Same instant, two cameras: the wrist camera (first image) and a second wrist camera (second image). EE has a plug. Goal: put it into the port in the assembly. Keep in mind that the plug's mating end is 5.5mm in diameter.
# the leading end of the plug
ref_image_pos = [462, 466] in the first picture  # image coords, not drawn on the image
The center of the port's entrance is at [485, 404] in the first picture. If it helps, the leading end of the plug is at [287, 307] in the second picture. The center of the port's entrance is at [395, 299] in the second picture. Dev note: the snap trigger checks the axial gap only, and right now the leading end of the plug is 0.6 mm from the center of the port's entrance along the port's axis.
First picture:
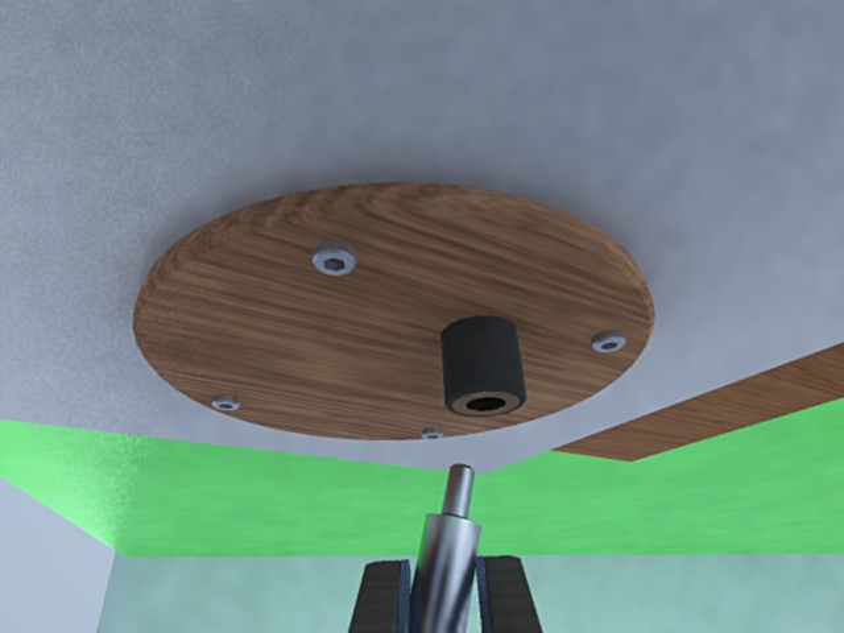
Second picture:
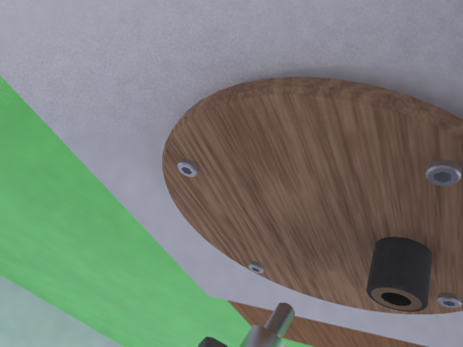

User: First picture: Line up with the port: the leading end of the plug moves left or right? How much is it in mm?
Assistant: 5 mm right

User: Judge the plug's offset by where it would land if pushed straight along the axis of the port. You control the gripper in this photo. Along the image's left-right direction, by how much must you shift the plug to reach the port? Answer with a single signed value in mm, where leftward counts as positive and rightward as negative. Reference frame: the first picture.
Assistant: -5 mm

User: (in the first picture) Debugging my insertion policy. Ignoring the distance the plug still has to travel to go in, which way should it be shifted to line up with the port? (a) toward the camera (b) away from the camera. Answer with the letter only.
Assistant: a

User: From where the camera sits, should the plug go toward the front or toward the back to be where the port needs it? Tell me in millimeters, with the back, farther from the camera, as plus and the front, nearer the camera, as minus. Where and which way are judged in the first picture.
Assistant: -35 mm

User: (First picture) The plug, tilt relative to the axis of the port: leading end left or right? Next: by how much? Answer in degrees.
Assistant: 14 deg right

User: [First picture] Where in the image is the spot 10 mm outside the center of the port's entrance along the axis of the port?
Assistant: [492, 470]

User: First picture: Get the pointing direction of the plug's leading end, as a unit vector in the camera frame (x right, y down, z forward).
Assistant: [0.21, -0.85, 0.48]

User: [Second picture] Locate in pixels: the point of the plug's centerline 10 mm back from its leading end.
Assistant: [270, 336]

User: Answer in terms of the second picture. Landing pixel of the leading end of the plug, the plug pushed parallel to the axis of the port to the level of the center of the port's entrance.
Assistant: [288, 305]

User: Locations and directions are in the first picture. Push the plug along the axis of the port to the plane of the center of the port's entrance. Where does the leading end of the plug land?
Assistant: [462, 463]
